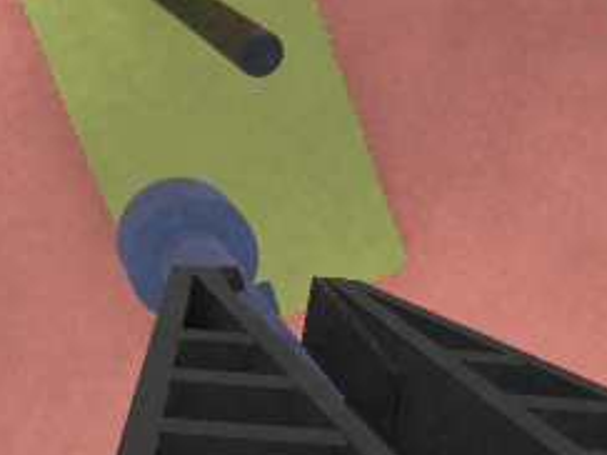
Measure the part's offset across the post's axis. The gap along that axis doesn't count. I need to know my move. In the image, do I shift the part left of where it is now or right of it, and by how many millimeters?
Right of it, 8.7 mm

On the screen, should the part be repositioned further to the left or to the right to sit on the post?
It should be repositioned further to the right.

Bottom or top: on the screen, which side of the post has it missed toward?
bottom
